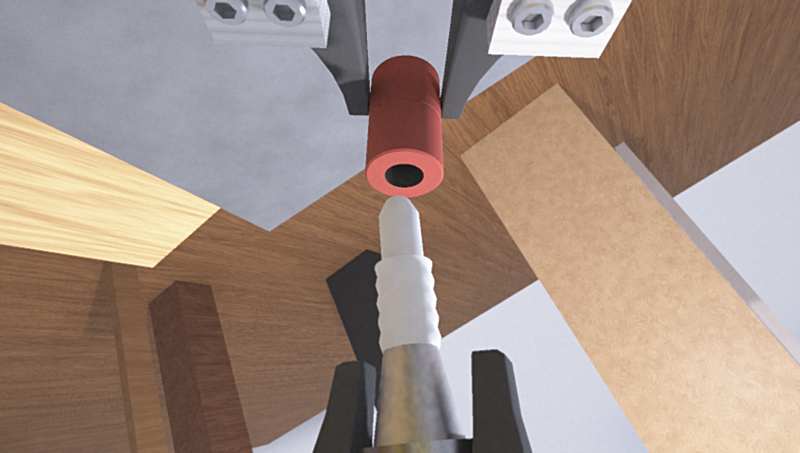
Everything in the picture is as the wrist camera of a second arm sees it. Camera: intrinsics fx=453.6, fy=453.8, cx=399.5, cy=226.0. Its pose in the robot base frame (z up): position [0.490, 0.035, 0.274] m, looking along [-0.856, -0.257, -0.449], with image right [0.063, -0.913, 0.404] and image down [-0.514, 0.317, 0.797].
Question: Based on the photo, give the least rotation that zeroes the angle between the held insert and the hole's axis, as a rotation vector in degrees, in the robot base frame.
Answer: [-6, 3, -1]
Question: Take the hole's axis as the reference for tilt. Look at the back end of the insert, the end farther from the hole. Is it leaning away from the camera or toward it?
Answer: Away
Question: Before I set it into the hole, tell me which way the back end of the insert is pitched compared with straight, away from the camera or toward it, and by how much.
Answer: Away from the camera by 4°
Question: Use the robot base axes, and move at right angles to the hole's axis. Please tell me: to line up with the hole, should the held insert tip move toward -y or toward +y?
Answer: -y
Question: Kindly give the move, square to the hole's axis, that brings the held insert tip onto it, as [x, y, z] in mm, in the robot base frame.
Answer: [-6.3, -1.5, 0.7]
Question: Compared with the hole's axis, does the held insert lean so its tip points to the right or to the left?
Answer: Left
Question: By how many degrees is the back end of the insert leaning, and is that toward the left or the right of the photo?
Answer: 6°, toward the right.
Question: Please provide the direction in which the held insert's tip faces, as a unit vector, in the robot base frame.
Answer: [0.06, -0.32, -0.94]
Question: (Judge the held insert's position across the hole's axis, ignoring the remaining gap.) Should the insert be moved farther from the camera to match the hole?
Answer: Yes
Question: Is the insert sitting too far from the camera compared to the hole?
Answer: No
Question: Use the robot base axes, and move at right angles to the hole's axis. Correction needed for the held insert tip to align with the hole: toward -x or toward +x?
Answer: -x
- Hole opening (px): (404, 176)
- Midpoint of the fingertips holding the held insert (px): (420, 360)
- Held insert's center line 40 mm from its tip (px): (418, 434)
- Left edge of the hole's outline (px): (384, 175)
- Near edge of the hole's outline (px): (404, 163)
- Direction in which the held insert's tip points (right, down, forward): [-0.08, -0.89, 0.46]
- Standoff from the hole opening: 1.10 cm
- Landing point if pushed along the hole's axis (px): (398, 156)
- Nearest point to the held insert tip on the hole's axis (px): (403, 220)
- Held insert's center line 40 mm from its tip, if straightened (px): (392, 433)
